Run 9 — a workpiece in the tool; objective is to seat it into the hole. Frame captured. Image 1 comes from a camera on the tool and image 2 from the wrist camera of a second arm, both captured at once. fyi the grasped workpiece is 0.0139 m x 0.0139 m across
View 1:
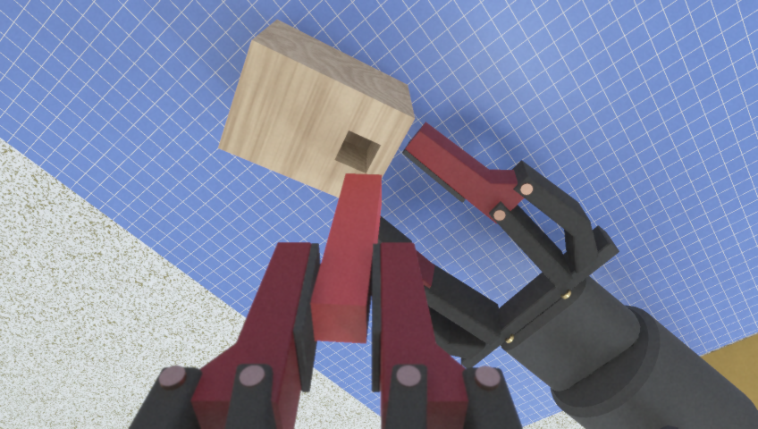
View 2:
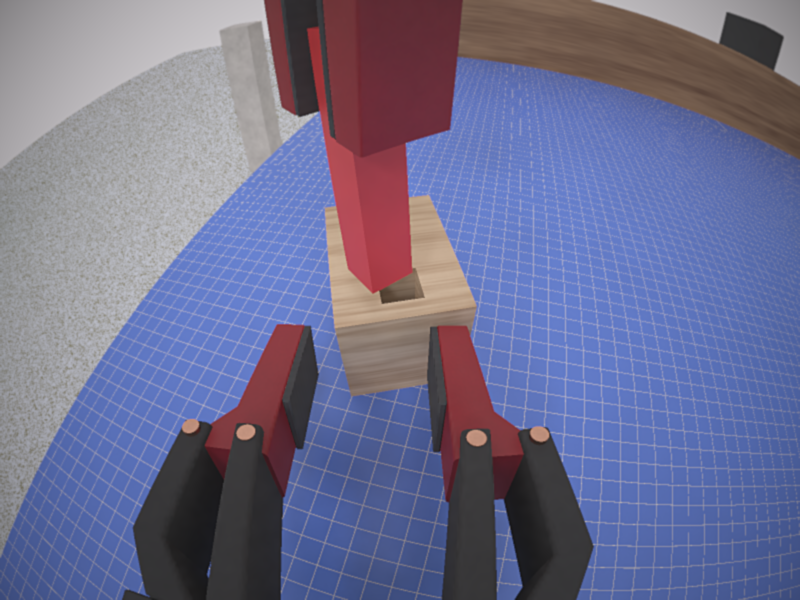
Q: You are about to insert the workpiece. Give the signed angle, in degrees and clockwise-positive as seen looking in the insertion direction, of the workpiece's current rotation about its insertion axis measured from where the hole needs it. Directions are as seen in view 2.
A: -26°

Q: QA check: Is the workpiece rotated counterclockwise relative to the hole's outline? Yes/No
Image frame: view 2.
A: Yes

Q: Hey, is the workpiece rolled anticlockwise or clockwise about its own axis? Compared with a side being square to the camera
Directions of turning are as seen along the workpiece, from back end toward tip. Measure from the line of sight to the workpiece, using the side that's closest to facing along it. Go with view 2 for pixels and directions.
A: Anticlockwise

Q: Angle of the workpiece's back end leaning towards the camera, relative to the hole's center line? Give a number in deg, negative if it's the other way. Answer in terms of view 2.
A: -3

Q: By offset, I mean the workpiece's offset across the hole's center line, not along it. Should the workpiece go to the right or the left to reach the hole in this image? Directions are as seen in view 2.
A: The right

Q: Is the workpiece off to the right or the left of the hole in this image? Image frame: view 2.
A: The left

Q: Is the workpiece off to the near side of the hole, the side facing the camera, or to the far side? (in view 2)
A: near

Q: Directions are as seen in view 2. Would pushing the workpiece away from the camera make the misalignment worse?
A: No
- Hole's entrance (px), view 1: (357, 152)
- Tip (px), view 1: (363, 189)
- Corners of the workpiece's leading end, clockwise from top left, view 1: (345, 173), (381, 174), (381, 205), (346, 204)
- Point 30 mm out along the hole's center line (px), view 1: (354, 188)
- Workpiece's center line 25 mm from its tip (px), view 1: (357, 226)
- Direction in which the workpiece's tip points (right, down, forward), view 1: [0.06, -0.55, 0.84]
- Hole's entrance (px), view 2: (399, 285)
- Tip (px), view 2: (379, 270)
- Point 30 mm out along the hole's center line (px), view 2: (398, 212)
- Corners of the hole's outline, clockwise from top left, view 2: (375, 273), (415, 267), (424, 297), (381, 304)
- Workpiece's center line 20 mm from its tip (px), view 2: (372, 214)
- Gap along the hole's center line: 14.5 mm
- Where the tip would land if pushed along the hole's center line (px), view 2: (381, 302)
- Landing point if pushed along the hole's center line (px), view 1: (364, 172)
